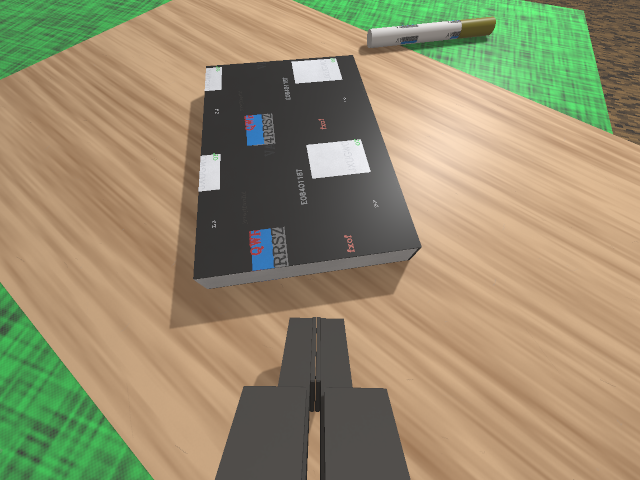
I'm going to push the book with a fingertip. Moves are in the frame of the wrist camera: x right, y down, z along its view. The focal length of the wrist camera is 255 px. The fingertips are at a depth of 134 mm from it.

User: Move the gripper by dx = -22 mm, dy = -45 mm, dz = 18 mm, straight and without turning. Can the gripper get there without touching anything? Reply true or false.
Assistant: false
